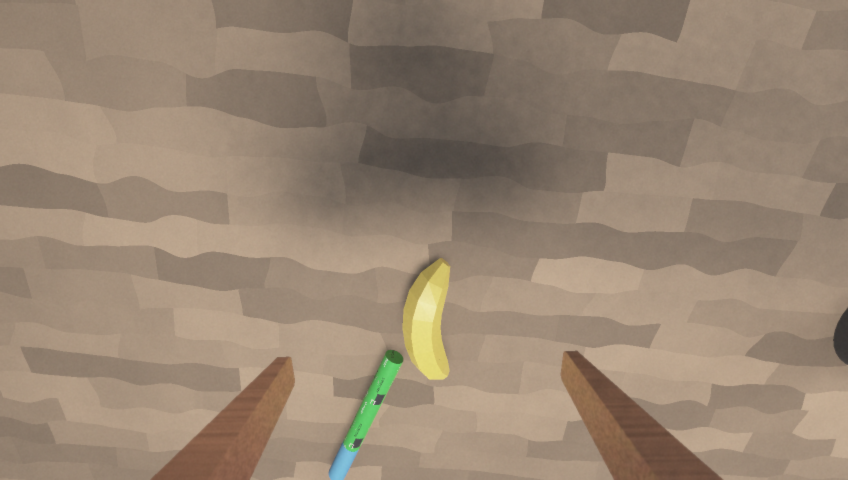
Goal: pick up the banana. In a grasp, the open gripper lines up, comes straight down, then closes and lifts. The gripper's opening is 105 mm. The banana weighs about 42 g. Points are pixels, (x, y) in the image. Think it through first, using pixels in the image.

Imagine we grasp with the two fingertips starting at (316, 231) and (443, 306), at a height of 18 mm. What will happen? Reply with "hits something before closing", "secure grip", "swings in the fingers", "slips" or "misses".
Way in: clear.
The fingers overlap it by 6 mm from their tips.
They meet a corner or a slope.
That's too steep for friction to hold.
Answer: slips
